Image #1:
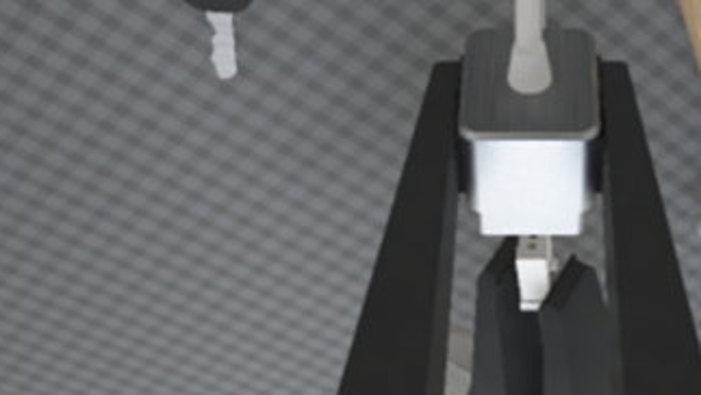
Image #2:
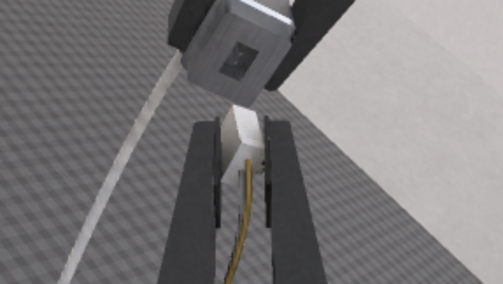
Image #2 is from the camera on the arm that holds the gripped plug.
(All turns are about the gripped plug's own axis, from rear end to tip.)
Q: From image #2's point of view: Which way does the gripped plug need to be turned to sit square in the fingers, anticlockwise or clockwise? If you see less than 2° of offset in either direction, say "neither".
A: Anticlockwise
